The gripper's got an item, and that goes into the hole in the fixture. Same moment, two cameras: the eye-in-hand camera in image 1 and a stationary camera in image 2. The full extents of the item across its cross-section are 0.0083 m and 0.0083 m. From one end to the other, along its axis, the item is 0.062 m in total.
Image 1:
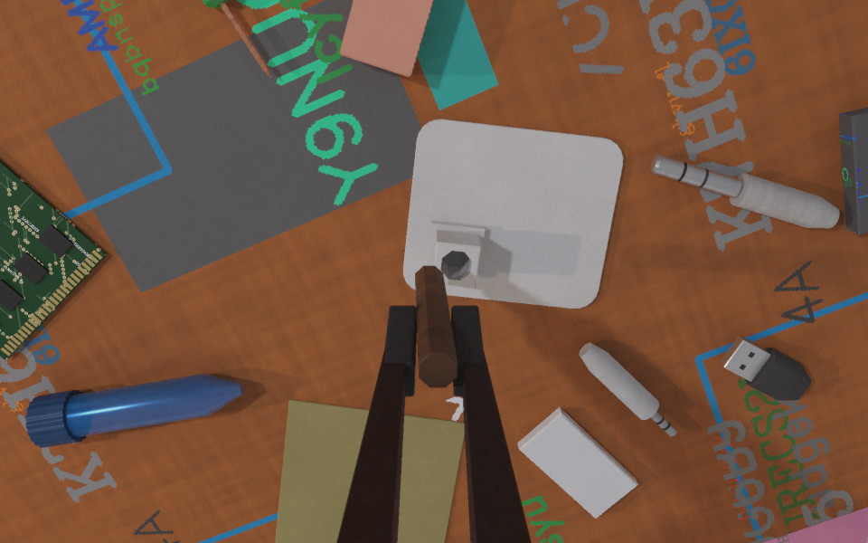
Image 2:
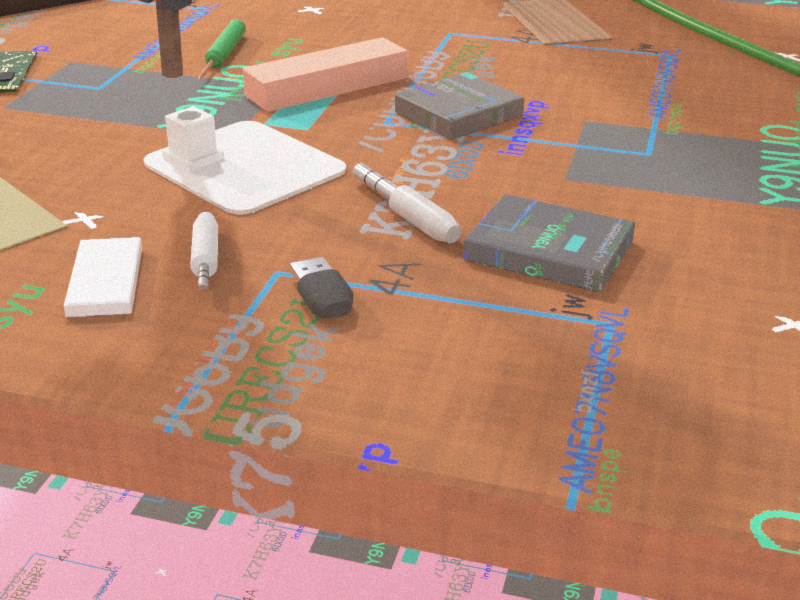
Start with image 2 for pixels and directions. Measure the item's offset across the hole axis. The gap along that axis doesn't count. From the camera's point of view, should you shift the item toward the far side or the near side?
The near side
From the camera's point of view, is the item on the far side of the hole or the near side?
The far side
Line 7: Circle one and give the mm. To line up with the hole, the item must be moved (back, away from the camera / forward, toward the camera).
Forward, toward the camera, 7.0 mm
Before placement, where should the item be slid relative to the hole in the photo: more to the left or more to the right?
It should be slid more to the right.
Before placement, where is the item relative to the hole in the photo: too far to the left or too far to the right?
It's too far to the left.
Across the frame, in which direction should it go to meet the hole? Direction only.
right
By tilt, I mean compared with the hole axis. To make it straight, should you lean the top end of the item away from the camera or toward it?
away
